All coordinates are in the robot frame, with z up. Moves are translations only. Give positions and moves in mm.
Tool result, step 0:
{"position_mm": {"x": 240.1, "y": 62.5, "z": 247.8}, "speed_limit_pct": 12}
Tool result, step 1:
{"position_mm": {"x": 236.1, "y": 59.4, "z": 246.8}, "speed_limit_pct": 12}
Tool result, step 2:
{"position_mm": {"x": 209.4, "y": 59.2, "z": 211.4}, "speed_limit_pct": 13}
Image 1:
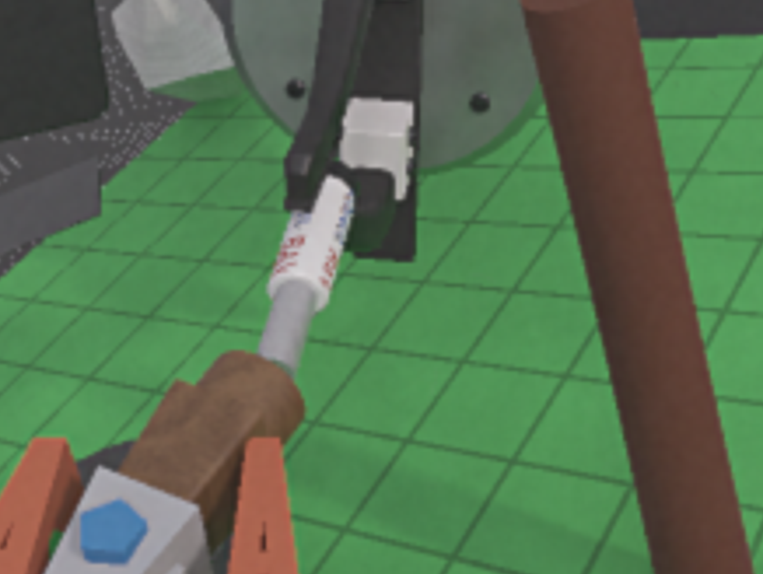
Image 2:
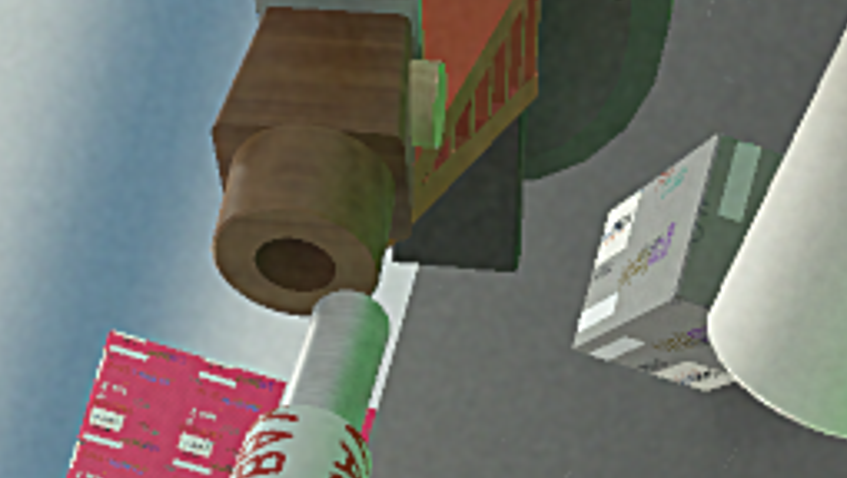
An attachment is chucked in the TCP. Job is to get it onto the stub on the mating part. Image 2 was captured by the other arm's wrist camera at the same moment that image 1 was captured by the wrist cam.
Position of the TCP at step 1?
{"x": 236.1, "y": 59.4, "z": 246.8}
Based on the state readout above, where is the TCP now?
{"x": 209.4, "y": 59.2, "z": 211.4}
